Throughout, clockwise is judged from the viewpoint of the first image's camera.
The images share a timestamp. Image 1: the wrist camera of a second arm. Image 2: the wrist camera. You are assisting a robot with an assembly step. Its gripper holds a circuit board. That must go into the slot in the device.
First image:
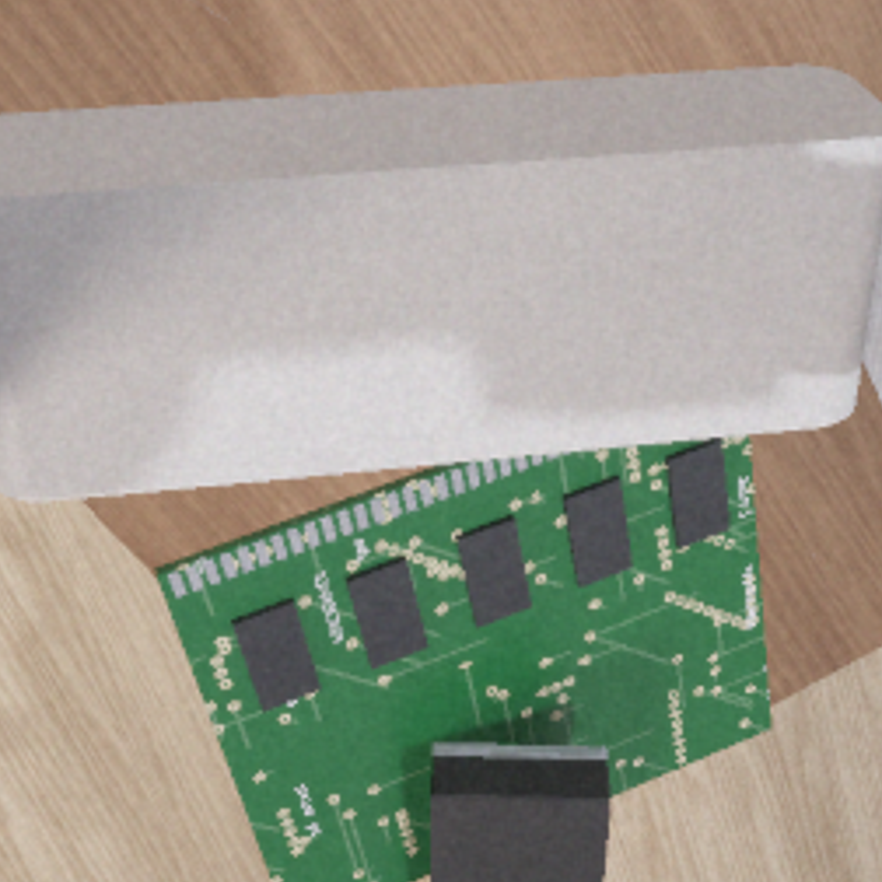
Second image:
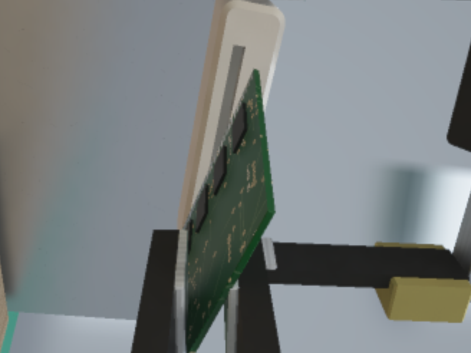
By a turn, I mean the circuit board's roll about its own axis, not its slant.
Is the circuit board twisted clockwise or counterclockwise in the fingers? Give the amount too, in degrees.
counterclockwise, 20°
